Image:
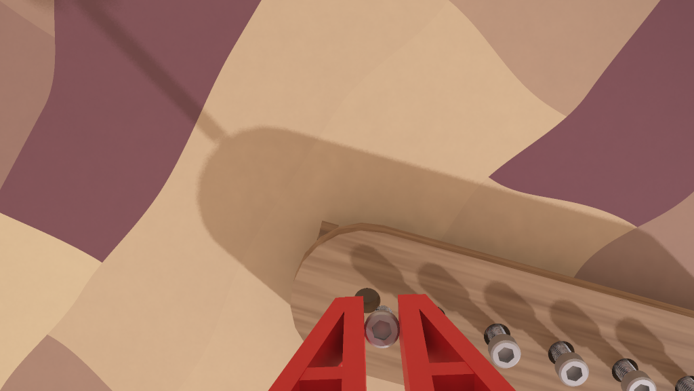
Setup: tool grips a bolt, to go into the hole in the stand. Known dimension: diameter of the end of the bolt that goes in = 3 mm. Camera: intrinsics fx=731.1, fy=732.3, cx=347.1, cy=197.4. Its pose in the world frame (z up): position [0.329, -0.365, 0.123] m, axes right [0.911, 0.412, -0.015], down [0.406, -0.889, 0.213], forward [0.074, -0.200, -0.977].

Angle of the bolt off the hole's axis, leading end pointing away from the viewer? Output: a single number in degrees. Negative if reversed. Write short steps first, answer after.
If it were straight, the bolt would be seen about 21° from end-on
It's seen about 6° from end-on
Its tail end leans 21 - 6 = 15° toward the viewer, so its leading end points away from the viewer
=> 15
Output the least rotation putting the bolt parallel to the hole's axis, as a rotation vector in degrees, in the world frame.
[13, 9, 0]
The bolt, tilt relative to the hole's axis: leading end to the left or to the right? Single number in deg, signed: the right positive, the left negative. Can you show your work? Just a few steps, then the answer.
Leading end at (383, 315)
10 mm back along its center line: (382, 322)
If it were straight, that would be at (385, 341)
The difference has a component of 2.0 px to the left
At about 7.16 px/mm, that's 2.0 / 7.16 = 0.3 mm
Its tail end leans asin(0.3 / 10) = 2° that way, so its leading end points to the right
=> 2
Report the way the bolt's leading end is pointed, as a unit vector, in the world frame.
[0.15, -0.22, -0.96]
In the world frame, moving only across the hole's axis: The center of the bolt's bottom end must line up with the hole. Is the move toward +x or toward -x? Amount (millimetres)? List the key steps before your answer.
Move to the right ≈ -2.4 mm, along [0.88, 0.47, 0.00]
Move away from the viewer ≈ 0.1 mm, along [0.47, -0.88, 0.00]
x: -2.4 × 0.88 + 0.1 × 0.47 = -2.1 mm
=> -x, 2.1 mm
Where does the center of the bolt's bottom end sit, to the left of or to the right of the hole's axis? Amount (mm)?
Right, 2.4 mm
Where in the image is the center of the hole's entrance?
(367, 300)
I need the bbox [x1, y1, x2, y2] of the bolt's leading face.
[373, 305, 393, 324]
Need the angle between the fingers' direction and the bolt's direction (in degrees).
22°
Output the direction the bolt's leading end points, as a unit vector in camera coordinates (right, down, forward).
[0.06, 0.05, 1.00]
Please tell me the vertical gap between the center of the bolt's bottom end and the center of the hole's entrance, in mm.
6.8 mm
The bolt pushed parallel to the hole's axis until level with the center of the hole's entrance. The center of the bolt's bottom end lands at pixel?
(381, 299)
